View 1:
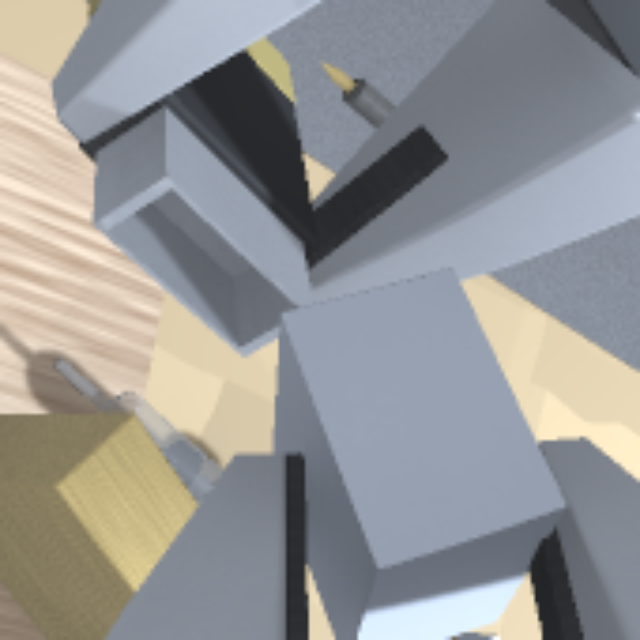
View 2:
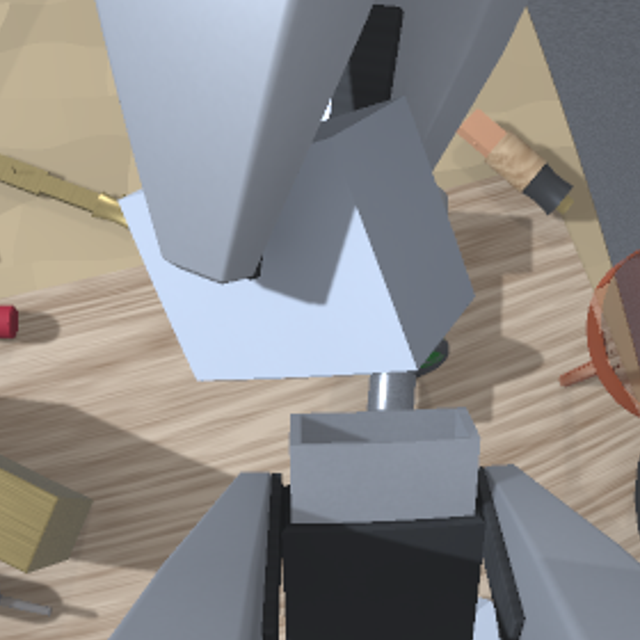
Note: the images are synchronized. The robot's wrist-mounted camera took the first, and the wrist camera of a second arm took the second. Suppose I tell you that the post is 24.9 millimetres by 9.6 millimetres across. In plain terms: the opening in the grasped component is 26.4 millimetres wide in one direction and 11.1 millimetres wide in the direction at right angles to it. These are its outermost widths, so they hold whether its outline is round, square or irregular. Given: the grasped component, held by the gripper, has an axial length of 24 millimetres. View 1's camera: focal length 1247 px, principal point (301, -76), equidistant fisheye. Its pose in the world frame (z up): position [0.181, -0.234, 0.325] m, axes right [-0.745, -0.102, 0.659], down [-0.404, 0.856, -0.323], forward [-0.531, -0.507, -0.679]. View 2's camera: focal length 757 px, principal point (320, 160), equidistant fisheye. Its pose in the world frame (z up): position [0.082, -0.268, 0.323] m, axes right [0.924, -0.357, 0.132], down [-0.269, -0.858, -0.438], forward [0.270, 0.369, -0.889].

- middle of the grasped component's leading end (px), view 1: (353, 373)
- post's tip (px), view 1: (207, 273)
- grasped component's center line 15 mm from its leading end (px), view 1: (410, 512)
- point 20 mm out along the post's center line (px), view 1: (217, 415)
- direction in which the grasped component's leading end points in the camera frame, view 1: [-0.31, -0.64, 0.71]
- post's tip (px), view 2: (382, 426)
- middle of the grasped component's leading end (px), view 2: (331, 344)
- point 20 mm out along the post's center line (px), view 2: (384, 285)
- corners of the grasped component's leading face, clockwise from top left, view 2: (197, 382), (269, 323), (475, 298), (418, 372)
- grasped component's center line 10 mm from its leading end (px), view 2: (299, 266)
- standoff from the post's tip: 16.3 mm
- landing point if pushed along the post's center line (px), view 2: (332, 467)
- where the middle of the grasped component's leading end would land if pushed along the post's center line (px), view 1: (331, 261)
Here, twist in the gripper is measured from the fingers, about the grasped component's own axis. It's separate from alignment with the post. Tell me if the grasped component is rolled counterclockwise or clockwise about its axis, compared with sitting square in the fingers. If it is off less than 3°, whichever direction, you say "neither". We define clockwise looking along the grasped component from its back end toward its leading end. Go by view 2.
clockwise
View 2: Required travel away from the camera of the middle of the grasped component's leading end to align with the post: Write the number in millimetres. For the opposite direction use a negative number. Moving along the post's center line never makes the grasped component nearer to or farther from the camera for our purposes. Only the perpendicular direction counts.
+11.2
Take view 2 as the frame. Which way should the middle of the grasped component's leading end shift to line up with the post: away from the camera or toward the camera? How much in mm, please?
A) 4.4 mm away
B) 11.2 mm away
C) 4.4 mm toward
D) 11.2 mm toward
B
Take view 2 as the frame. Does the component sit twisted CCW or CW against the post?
It sits twisted 35° CW.
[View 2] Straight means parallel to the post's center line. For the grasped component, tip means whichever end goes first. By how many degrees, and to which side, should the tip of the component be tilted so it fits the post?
20° to the left
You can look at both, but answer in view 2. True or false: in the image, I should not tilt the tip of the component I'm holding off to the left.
False
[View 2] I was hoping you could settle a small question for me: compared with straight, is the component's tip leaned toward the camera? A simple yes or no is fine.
No
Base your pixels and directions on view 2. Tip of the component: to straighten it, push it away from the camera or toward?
Toward
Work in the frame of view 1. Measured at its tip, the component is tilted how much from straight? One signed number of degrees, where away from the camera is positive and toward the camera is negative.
-17°
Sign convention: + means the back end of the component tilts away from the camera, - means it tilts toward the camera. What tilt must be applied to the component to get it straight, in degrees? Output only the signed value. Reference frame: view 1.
-17
